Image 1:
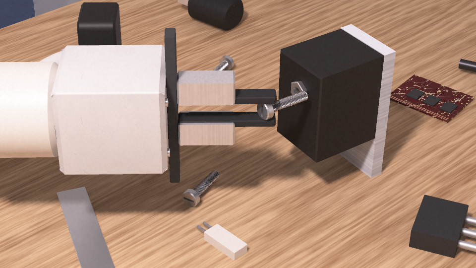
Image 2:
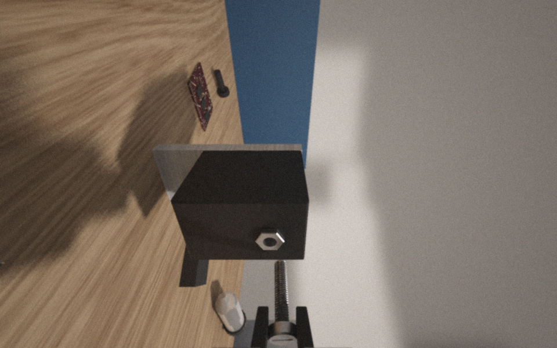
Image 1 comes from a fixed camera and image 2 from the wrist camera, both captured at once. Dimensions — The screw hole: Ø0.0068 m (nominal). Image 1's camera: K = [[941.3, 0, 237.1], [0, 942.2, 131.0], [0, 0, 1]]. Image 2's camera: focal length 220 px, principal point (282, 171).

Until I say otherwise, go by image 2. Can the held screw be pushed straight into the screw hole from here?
Not yet. Tilt the held screw's tail end 2 degrees left, pivoting on its leading end. Shift the held screw 5 mm left and 12 mm toward the camera. Then push it straight in.
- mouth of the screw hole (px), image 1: (296, 92)
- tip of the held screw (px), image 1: (305, 95)
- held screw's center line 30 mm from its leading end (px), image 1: (265, 110)
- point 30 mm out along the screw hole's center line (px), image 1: (256, 107)
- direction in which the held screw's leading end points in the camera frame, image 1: [0.81, -0.30, 0.51]
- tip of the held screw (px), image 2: (280, 263)
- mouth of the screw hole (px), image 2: (269, 242)
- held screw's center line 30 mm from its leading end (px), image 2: (282, 333)
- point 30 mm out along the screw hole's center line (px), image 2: (265, 308)
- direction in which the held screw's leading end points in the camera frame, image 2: [-0.03, -0.56, 0.82]
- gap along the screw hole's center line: 3 mm
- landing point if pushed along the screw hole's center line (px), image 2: (280, 257)
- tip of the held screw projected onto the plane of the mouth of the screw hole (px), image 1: (309, 93)
